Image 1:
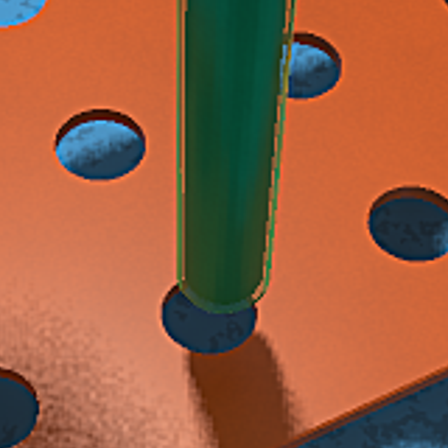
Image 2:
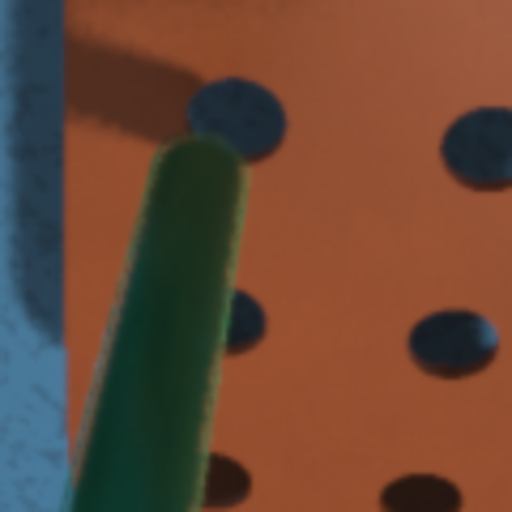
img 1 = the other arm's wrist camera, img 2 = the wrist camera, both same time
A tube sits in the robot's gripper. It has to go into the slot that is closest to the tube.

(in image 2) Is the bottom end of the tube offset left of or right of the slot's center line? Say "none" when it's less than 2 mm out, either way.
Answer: Left
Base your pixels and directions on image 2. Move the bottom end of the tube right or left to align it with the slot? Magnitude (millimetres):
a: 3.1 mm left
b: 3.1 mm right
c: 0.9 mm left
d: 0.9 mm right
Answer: b
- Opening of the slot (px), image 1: x=209, y=313
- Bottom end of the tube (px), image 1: x=223, y=278
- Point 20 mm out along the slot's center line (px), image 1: x=214, y=221
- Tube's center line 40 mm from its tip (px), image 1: x=233, y=53
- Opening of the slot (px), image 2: x=235, y=122
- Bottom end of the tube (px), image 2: x=200, y=169
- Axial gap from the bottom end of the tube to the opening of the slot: 11.8 mm
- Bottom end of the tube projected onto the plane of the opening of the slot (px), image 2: x=211, y=119
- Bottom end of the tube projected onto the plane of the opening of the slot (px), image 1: x=219, y=330
